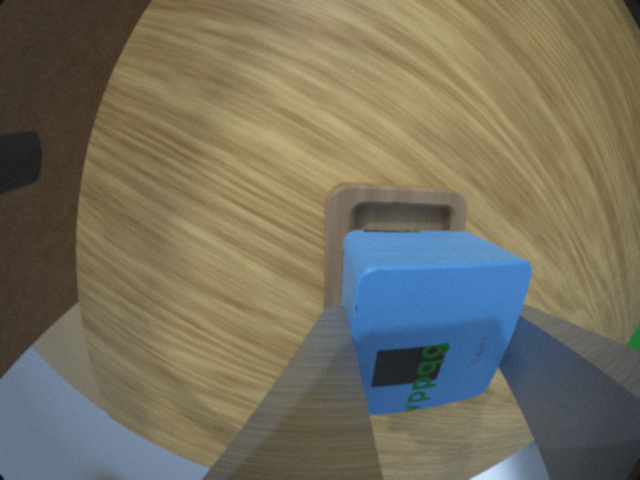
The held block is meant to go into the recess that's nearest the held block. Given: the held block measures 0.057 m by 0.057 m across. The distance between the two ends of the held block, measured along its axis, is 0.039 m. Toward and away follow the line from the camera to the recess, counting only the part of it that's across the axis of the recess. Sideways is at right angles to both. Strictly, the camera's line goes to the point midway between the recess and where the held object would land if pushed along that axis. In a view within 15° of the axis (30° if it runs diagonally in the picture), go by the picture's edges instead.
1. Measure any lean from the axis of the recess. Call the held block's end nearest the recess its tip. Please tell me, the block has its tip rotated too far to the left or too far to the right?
Too far to the left.

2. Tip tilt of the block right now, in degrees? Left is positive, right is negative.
+3°

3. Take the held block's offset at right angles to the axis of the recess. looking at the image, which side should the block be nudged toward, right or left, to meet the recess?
right

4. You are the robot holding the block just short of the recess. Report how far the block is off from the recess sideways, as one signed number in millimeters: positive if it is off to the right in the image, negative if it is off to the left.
-8.0 mm

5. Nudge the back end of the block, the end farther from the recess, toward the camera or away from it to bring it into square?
Away from it

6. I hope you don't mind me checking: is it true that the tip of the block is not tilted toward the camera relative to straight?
Yes
